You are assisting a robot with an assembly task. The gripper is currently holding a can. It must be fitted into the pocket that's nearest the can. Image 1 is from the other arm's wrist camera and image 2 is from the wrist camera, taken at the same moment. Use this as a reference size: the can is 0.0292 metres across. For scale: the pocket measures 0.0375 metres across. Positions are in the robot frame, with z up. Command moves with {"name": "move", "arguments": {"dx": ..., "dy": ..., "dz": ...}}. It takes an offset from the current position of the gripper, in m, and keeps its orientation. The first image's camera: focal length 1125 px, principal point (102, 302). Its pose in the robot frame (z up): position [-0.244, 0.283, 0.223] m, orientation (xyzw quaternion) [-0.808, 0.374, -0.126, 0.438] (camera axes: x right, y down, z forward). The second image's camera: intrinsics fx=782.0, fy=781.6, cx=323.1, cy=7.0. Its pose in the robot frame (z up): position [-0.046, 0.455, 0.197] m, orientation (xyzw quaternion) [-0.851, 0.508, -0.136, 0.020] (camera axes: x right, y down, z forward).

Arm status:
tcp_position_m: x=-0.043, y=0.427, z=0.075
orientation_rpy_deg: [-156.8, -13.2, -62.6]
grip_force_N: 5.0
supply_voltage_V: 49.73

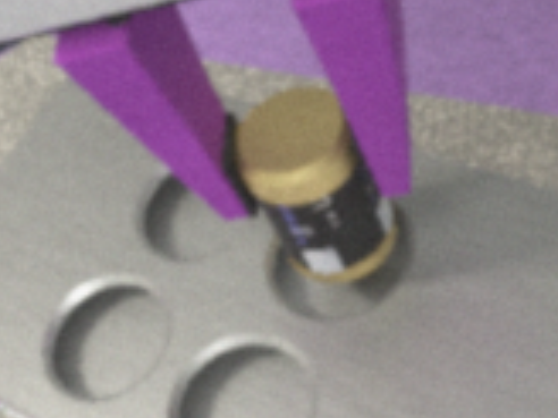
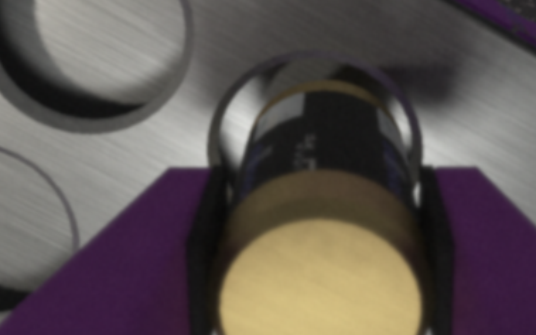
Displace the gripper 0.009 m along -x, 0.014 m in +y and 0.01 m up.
{"name": "move", "arguments": {"dx": -0.009, "dy": 0.014, "dz": 0.010}}
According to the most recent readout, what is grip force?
5.0 N
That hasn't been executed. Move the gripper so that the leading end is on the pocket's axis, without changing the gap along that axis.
{"name": "move", "arguments": {"dx": -0.003, "dy": 0.001, "dz": -0.001}}
